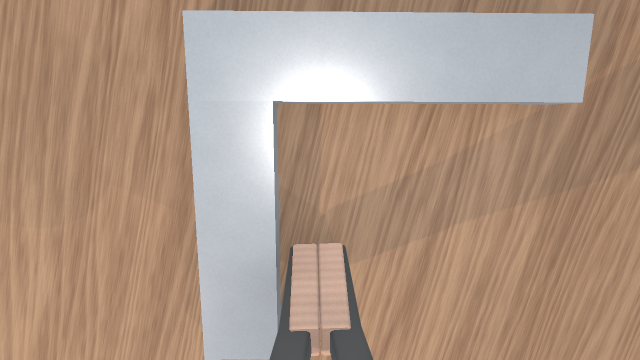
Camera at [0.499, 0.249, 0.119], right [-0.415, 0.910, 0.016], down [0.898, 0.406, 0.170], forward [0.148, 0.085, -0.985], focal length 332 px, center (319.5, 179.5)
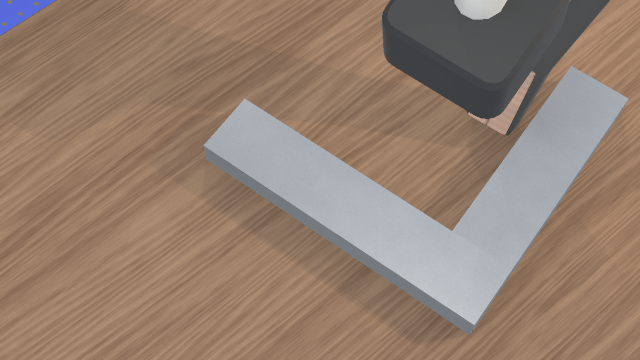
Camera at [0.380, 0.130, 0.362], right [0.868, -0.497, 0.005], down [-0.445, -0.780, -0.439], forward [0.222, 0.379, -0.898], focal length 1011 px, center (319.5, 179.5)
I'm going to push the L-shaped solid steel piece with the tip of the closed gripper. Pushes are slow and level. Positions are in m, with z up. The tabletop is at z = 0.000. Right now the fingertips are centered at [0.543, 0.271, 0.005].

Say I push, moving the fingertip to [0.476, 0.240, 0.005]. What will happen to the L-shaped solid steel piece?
It slides along with almost no turn.
